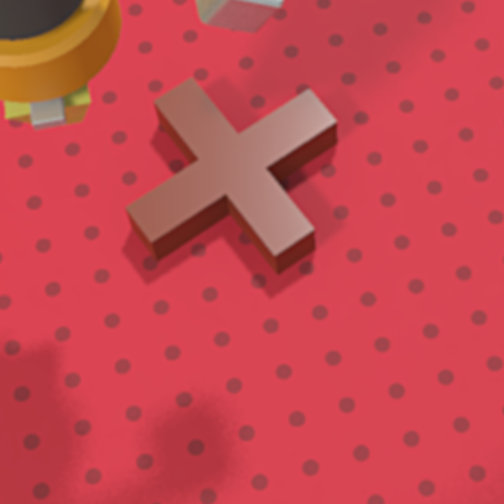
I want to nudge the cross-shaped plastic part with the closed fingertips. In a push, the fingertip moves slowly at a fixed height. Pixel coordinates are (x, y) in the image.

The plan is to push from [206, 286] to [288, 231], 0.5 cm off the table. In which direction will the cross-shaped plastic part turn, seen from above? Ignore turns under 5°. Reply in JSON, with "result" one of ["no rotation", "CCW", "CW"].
{"result": "CCW"}
